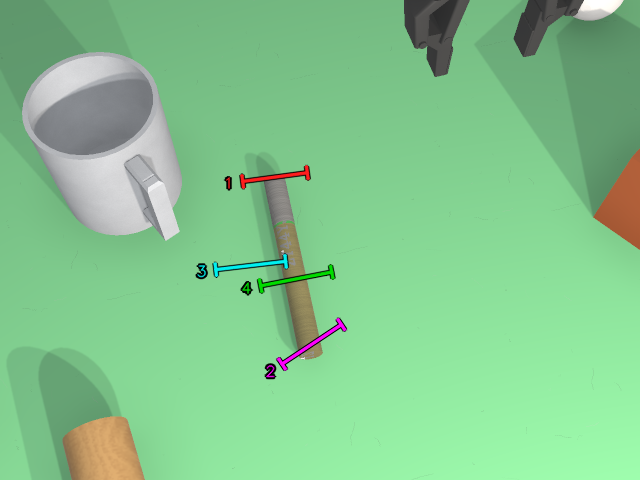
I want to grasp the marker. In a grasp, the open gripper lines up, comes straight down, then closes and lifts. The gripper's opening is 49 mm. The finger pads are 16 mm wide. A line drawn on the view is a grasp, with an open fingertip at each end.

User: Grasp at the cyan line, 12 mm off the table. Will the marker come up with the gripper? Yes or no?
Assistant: No
